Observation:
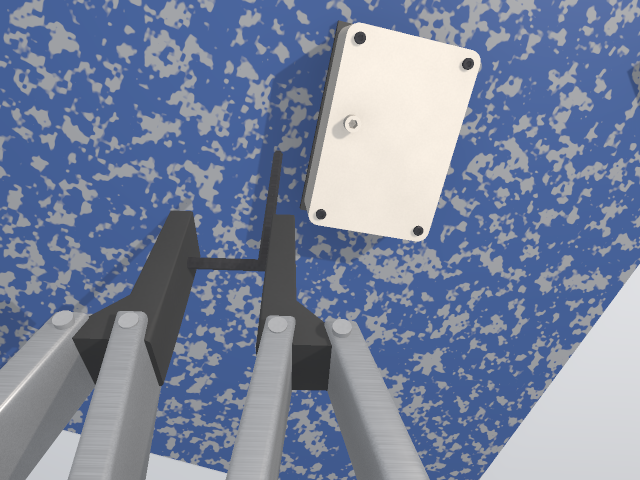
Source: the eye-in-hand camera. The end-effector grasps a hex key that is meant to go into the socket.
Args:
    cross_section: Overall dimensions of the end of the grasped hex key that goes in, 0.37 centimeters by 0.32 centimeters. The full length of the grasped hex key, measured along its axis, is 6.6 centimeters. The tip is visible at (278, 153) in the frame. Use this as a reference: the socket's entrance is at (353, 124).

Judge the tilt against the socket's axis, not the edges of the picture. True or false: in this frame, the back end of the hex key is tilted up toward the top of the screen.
False
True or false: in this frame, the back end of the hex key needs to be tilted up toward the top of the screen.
True
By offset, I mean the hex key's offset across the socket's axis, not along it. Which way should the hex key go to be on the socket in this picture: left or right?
right
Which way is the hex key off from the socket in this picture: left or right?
left
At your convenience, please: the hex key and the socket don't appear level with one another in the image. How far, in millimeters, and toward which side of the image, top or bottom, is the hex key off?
Toward the bottom, 10.2 mm
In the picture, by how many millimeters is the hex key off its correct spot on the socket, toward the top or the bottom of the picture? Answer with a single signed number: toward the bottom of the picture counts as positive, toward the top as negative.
+10.2 mm
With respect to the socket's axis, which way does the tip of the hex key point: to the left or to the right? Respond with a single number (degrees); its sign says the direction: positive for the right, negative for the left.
+6
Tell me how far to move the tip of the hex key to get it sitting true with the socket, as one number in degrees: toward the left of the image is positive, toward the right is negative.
6°
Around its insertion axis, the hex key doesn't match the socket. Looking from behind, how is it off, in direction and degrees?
Counter-clockwise by 11°
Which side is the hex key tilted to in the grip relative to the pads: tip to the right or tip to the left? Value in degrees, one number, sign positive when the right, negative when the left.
0
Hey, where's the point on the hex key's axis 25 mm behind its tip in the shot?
(273, 189)
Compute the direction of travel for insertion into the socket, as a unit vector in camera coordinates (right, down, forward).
[-0.11, -0.36, 0.93]
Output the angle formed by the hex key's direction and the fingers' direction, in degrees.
0°
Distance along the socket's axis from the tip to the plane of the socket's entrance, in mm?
Hard to tell when looking along the axis: about 2 to 24 mm. A side view would help.
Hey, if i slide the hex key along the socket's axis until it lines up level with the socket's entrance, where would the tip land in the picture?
(277, 150)
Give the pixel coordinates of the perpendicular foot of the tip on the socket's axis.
(356, 126)
